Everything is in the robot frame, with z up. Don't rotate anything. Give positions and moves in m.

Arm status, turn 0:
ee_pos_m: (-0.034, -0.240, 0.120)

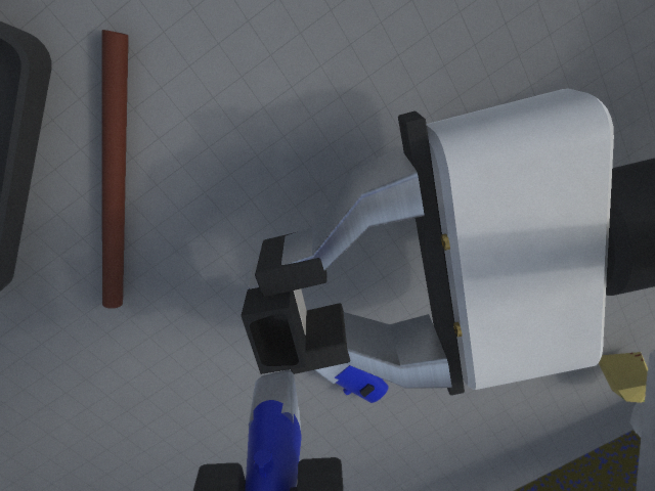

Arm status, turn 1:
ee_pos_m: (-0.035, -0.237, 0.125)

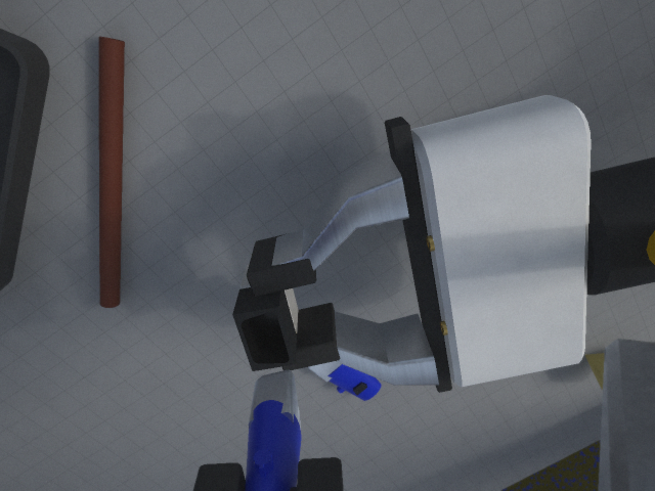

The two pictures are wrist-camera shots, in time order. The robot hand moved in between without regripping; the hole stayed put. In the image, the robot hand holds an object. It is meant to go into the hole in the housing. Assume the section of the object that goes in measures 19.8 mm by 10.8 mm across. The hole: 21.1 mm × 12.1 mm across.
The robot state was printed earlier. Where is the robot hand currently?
(-0.035, -0.237, 0.125)
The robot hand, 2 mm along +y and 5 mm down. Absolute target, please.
(-0.035, -0.235, 0.120)
